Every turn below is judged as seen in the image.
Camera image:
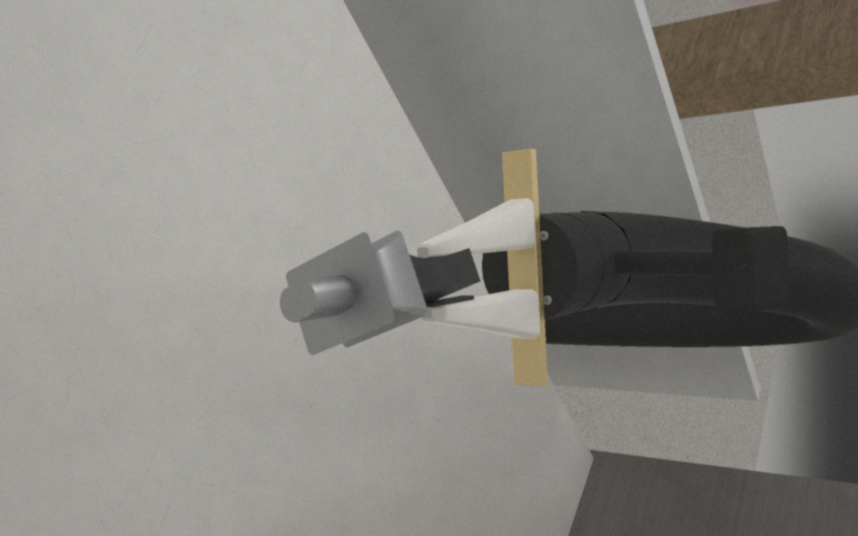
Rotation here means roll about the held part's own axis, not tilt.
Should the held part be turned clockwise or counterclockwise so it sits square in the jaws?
clockwise
